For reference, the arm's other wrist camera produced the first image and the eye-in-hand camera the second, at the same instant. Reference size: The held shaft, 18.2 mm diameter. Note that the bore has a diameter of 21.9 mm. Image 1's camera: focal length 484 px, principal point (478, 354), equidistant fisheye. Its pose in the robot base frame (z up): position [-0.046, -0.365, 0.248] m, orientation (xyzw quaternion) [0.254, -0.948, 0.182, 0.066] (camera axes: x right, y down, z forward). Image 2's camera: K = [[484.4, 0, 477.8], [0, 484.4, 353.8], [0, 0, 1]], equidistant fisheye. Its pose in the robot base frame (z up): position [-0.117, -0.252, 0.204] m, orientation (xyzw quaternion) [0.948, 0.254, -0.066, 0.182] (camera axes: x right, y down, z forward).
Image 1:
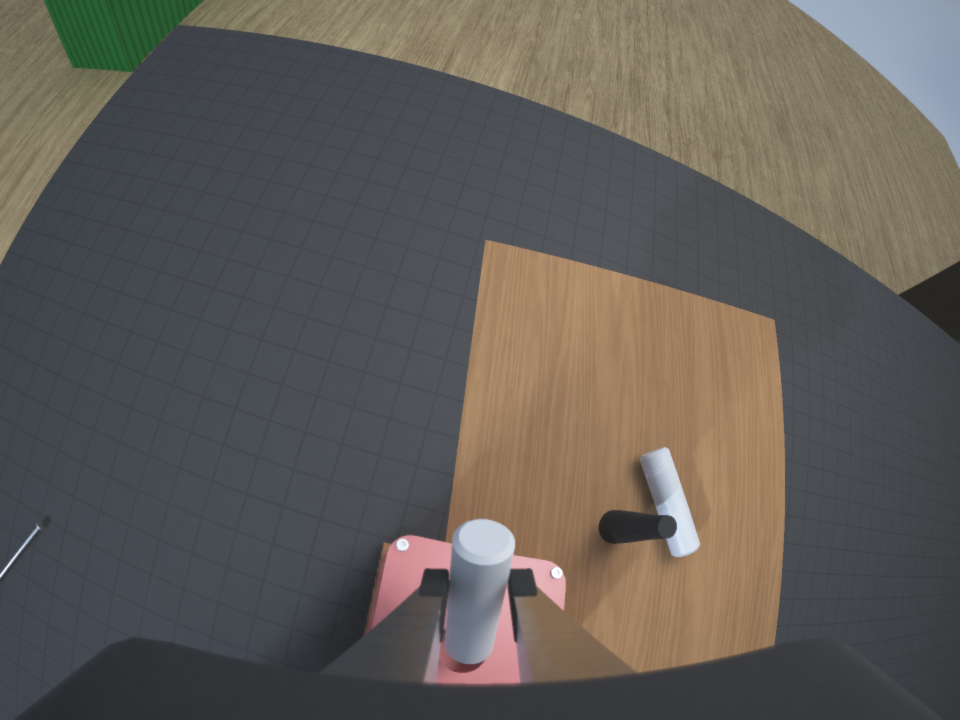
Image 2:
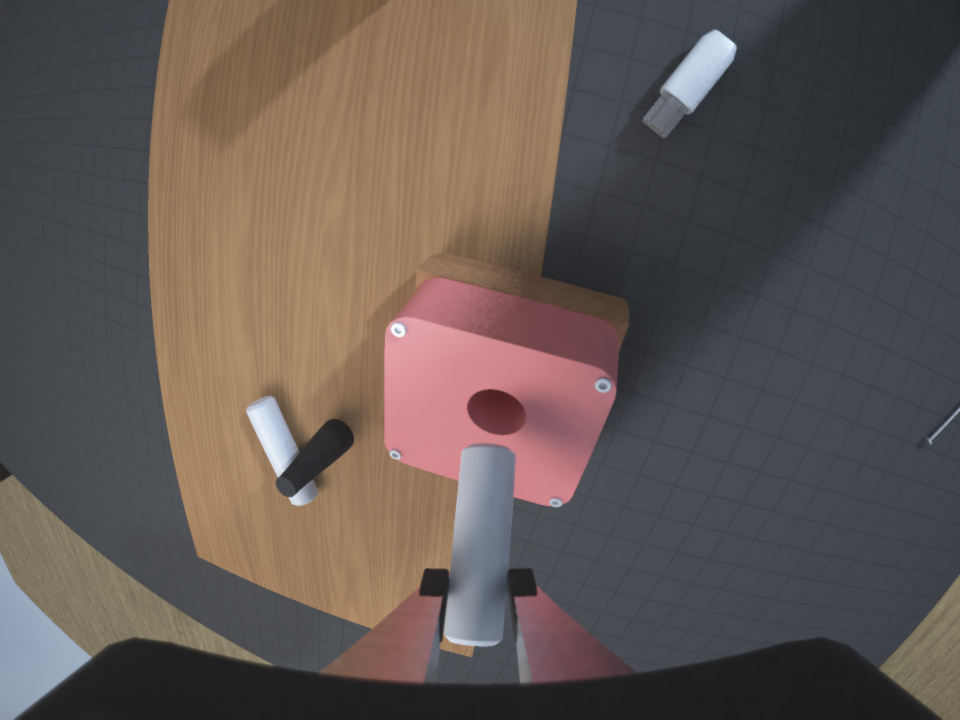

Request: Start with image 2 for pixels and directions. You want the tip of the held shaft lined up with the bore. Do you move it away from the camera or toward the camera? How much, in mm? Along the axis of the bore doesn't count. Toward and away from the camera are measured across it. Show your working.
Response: Image 2: tip at (489, 449), bore at (496, 413)
Image 1: tip at (468, 645), bore at (462, 647)
Let g be the gap along the axis, d the offset away from image 2's camera, and s the offset to the right in image 2
s ≈ 1.9 mm
In image 2 it looks 12.1 mm out along the axis: 0.69 g + 0.72 d - 0.01 s = 12.1
In image 1 it looks -0.7 mm across the axis (down is positive): -0.96 d - 0.28 s = -0.7
Solving: g = 17.4 mm, d = 0.2 mm
Answer: toward, 0.2 mm
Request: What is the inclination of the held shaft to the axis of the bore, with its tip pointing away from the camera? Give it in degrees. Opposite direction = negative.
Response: -27
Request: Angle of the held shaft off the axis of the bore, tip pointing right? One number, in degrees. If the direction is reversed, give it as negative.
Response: -15
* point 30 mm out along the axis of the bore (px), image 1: (482, 647)
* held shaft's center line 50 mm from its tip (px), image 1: (480, 566)
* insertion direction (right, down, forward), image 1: [-0.27, 0.56, 0.79]
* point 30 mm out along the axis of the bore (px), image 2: (473, 474)
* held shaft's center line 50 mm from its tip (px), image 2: (476, 600)
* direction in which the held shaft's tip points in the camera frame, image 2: [0.08, -0.90, 0.43]
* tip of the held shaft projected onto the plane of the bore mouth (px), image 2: (501, 415)
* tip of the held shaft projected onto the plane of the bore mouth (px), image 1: (458, 646)
